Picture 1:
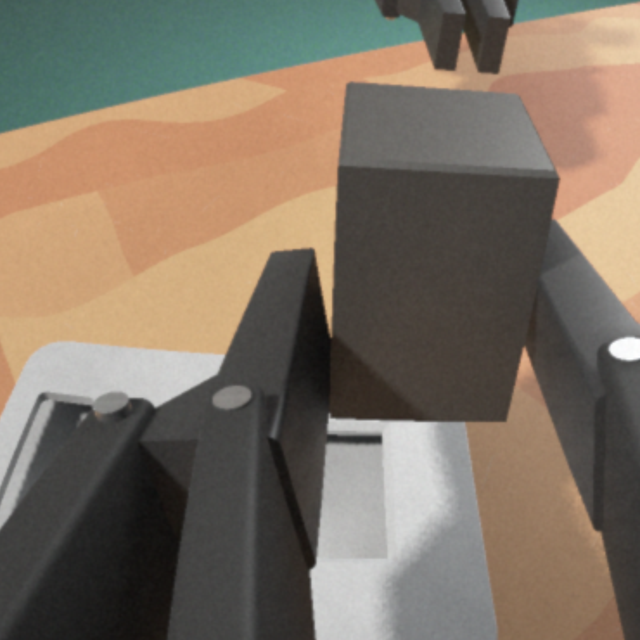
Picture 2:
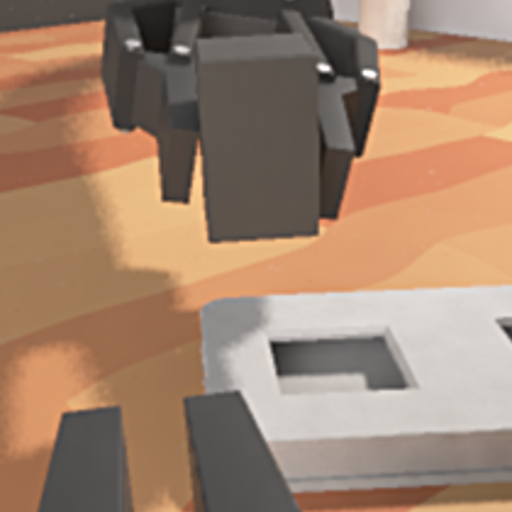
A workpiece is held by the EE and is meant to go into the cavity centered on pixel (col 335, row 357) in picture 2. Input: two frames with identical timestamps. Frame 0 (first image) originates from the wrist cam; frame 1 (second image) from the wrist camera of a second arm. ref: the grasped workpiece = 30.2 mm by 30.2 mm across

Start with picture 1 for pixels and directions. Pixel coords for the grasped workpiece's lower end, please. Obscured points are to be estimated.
[413, 365]
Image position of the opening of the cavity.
[303, 485]
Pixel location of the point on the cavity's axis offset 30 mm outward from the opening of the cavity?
[295, 398]
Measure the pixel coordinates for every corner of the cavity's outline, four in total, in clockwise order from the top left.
[232, 421], [382, 427], [388, 555], [212, 548]
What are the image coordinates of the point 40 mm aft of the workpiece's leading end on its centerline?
[435, 177]
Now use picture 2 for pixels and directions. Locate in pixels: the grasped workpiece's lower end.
[258, 221]
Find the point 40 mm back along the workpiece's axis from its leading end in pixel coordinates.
[253, 82]
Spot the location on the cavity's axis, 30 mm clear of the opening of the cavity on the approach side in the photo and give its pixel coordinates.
[338, 265]
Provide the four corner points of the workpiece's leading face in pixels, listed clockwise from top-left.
[206, 207], [301, 201], [316, 236], [210, 243]
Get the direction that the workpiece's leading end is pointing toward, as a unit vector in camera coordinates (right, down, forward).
[0.05, 0.91, 0.41]
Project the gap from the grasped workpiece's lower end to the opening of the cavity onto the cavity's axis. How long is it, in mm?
43.3 mm
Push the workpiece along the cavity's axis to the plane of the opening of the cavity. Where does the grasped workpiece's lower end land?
[259, 356]
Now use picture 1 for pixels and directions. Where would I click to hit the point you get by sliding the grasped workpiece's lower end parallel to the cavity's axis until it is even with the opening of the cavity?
[403, 498]
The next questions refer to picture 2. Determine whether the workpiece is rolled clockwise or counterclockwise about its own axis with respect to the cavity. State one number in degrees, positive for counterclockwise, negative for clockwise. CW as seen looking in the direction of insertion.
0
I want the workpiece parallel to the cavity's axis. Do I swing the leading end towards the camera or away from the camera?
towards
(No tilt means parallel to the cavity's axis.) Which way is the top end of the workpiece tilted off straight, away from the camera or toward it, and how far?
Toward the camera, 2 degrees
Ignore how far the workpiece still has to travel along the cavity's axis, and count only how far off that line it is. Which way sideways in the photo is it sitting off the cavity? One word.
left
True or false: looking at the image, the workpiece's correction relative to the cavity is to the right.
True
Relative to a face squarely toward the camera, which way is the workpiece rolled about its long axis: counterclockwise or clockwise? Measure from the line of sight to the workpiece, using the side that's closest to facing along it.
counterclockwise
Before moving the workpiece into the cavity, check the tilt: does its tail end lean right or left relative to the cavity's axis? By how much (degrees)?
left, 1°
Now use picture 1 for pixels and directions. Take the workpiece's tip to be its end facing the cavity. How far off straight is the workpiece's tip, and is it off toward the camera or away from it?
2°, toward the camera
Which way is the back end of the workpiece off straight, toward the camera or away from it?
Away from the camera, by 2°.
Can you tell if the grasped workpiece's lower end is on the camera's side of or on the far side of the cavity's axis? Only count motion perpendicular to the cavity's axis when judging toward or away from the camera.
camera's side
